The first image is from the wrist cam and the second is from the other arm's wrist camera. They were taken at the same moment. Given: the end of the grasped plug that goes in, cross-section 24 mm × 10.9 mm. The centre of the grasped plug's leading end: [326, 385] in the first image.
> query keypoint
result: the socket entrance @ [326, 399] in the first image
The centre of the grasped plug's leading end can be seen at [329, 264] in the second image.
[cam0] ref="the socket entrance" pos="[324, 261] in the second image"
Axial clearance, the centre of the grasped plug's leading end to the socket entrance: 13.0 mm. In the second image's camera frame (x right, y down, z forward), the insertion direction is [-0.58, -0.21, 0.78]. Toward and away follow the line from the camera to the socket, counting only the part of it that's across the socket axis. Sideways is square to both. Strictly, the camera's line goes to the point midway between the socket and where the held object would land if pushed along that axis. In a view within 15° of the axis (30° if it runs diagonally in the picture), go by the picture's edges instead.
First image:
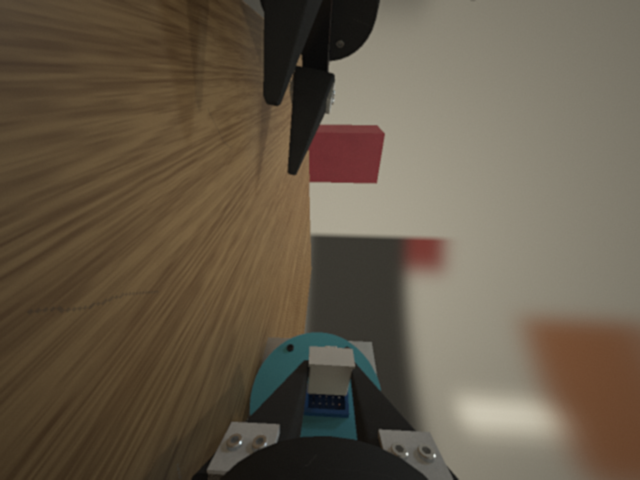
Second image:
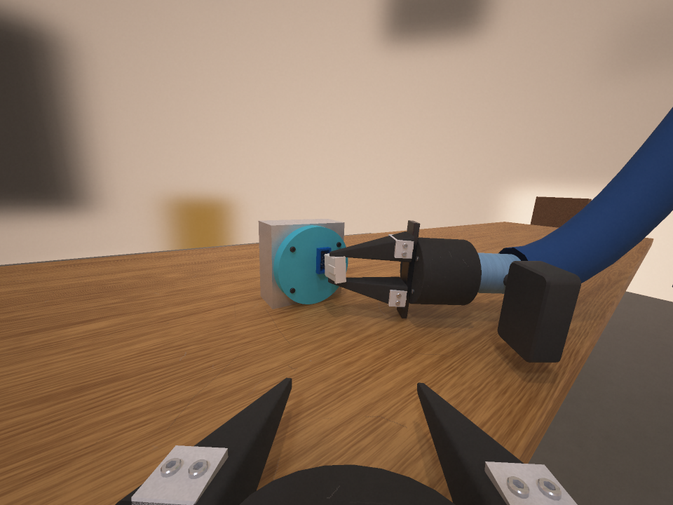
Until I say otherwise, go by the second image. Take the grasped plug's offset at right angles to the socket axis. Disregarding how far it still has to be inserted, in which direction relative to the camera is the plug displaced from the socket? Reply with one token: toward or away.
toward
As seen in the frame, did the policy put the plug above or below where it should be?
Below
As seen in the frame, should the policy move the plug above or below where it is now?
Above
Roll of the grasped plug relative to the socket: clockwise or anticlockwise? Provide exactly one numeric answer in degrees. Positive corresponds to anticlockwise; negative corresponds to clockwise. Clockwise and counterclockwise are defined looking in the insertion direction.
2
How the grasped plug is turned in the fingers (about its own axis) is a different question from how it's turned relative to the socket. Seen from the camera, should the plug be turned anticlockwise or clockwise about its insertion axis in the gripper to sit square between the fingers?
Clockwise
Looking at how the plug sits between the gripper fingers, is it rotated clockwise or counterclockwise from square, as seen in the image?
Counterclockwise
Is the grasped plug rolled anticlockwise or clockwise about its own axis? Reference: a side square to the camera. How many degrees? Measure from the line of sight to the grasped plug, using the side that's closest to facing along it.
32° anticlockwise
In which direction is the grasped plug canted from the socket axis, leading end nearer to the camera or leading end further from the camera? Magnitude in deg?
10° further
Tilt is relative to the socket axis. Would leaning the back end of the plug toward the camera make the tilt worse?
Yes
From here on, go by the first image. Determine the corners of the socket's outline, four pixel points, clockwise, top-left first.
[308, 388], [344, 390], [345, 410], [306, 408]
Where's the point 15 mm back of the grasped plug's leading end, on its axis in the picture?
[329, 369]
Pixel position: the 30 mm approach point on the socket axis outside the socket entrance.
[327, 376]
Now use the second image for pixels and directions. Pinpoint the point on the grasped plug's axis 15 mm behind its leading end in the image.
[335, 267]
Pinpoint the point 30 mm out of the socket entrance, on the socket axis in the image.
[340, 268]
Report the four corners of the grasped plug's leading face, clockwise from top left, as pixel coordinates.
[324, 254], [333, 252], [334, 274], [325, 276]
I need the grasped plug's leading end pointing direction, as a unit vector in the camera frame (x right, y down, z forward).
[-0.45, -0.15, 0.88]
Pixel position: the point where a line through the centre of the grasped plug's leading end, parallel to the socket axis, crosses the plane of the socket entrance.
[322, 261]
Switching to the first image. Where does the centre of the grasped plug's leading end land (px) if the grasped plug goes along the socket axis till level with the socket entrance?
[326, 394]
